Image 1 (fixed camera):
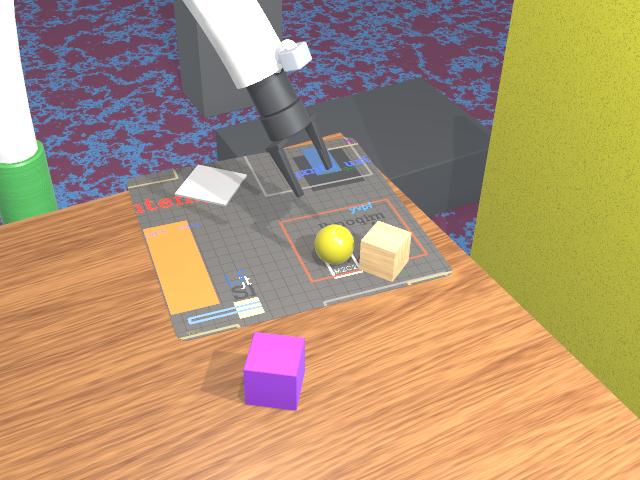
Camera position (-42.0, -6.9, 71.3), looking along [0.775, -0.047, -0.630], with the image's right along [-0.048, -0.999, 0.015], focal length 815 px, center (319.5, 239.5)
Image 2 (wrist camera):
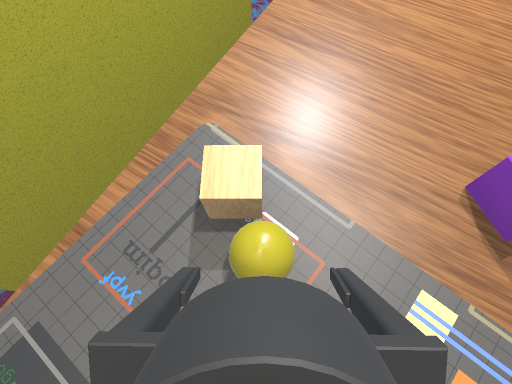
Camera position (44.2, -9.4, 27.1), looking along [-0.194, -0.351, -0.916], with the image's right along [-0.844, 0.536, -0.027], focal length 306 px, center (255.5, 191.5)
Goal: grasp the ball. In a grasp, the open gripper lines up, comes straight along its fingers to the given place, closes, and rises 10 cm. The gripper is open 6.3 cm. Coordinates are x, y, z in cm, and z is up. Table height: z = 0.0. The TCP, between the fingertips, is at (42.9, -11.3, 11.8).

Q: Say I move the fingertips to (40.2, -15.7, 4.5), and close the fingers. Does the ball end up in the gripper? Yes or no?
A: No
